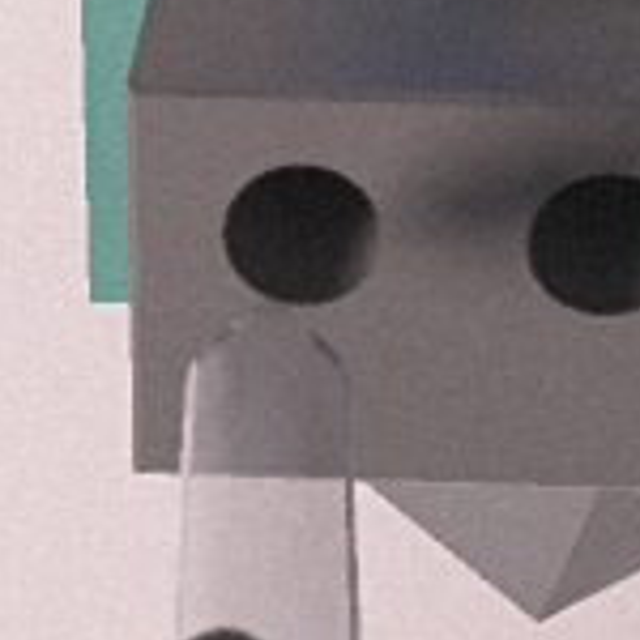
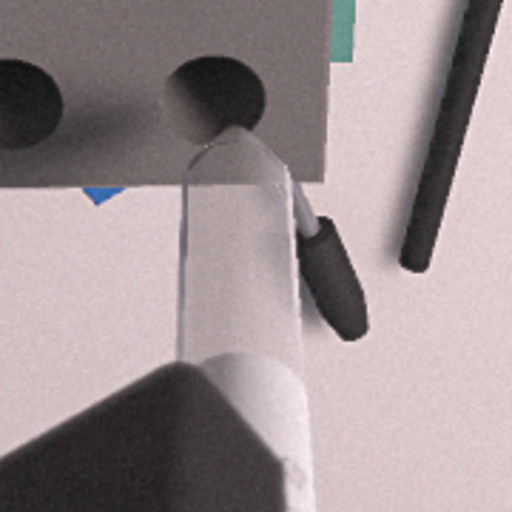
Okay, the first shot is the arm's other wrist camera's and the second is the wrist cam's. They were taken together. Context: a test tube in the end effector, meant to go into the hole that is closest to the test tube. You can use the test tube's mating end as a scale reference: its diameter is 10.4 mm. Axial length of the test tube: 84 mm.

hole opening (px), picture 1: (302, 236)
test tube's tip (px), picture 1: (269, 316)
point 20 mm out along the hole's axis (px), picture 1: (287, 383)
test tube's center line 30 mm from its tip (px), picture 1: (266, 591)
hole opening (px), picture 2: (212, 101)
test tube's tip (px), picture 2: (235, 137)
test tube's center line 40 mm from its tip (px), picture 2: (239, 395)
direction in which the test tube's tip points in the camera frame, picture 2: [0.01, -0.48, 0.88]
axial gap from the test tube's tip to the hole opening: 0.009 m
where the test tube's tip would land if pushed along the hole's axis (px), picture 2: (230, 90)
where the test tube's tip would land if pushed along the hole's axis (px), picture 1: (276, 252)

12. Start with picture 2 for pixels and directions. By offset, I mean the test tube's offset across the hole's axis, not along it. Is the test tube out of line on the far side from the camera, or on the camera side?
On the camera side, 1 mm.

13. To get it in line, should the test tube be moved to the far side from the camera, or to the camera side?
To the far side from the camera, 1 mm.

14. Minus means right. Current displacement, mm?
-2 mm

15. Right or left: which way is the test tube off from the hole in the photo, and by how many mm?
Right, 2 mm

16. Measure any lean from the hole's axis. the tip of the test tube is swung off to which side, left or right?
right

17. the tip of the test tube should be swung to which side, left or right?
left

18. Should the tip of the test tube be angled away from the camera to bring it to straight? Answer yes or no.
no

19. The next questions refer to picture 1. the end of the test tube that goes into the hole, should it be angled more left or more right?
right

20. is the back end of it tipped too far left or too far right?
right
